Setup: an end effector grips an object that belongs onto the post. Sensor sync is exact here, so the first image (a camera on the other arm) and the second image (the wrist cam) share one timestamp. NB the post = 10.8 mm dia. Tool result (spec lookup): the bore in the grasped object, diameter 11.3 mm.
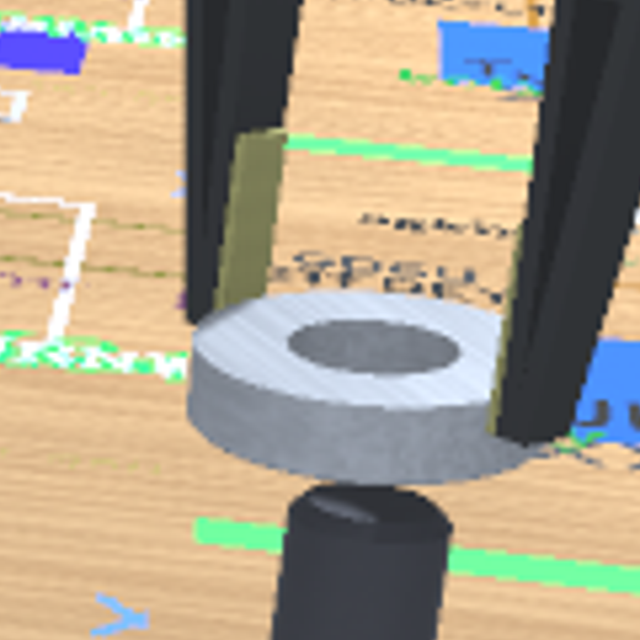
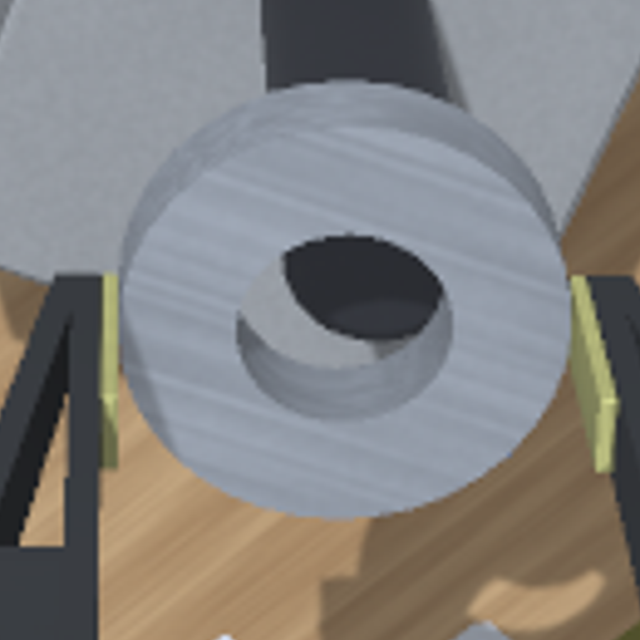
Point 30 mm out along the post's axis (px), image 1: (436, 61)
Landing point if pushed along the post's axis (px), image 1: (357, 487)
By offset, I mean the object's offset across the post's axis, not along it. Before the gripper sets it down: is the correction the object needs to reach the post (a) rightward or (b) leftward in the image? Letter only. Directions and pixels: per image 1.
a
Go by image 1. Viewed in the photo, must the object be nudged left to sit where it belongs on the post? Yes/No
No
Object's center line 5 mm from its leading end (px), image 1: (372, 354)
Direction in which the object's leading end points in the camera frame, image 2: [-0.01, -0.53, 0.85]
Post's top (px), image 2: (381, 262)
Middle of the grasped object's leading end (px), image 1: (366, 424)
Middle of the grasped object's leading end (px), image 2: (339, 277)
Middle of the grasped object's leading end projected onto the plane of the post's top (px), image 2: (335, 241)
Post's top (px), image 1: (372, 501)
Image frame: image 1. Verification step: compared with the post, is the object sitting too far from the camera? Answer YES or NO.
YES
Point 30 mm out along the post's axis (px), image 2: (421, 537)
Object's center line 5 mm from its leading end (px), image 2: (344, 324)
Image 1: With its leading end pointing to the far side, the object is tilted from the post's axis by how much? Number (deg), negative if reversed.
3
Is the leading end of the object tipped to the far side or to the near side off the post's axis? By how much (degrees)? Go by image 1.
Far side, 3 deg
